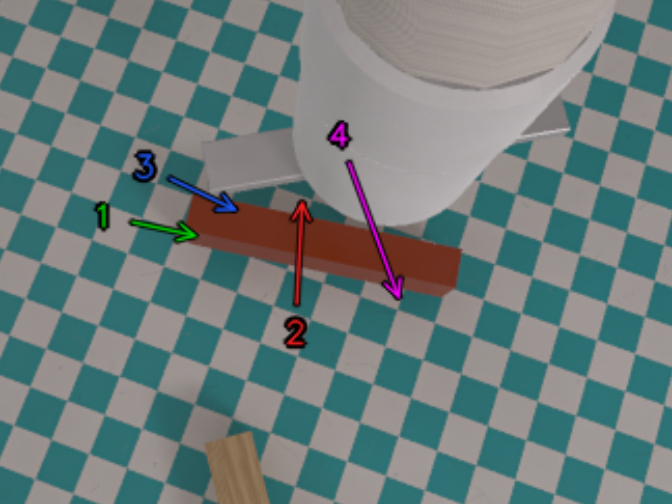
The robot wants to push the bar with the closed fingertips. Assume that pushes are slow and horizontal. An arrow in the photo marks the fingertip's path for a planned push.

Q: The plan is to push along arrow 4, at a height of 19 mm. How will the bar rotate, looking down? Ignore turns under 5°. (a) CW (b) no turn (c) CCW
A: a

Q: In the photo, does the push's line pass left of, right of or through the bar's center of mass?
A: Right of it

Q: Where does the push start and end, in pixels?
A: From [348, 162] to [398, 296]
